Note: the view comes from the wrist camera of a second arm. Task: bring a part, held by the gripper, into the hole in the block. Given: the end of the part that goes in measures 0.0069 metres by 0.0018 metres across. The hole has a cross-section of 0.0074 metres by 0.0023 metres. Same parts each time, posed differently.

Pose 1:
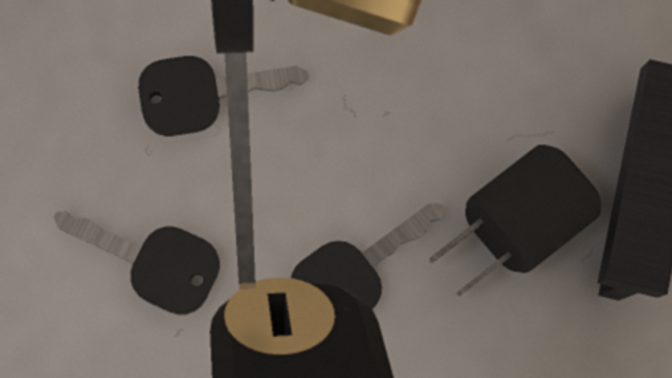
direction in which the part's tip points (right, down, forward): [0.03, 0.70, 0.72]

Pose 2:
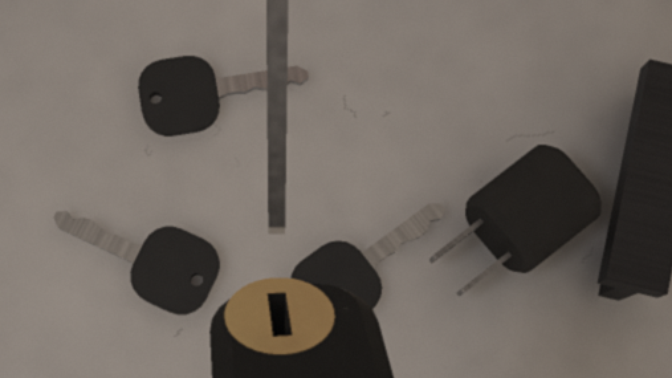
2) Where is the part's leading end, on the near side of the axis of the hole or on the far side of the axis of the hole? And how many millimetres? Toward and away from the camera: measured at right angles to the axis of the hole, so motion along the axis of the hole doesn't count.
far side, 3.7 mm
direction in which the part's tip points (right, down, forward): [0.02, 0.67, 0.74]

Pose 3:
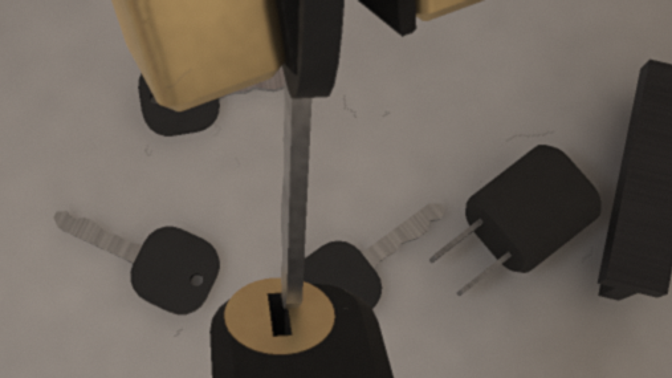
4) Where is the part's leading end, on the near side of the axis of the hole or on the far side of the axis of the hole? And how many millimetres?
far side, 2.0 mm
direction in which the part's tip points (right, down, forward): [0.01, 0.70, 0.72]

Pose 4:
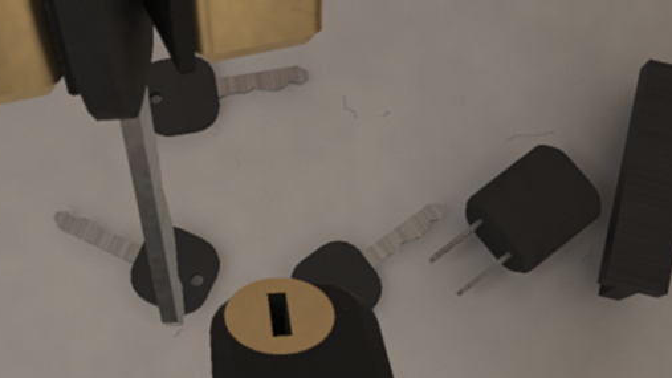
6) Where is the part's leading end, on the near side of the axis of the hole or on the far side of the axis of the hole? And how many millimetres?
near side, 0.3 mm
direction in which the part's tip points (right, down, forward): [0.06, 0.69, 0.72]

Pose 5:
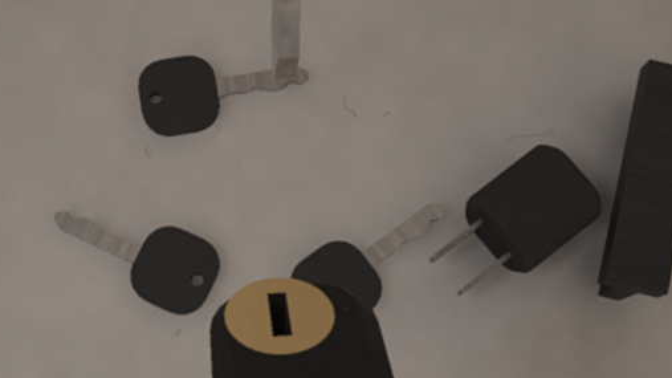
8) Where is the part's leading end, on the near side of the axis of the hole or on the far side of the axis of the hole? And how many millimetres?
0.0 mm
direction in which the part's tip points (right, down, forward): [0.01, 0.70, 0.72]
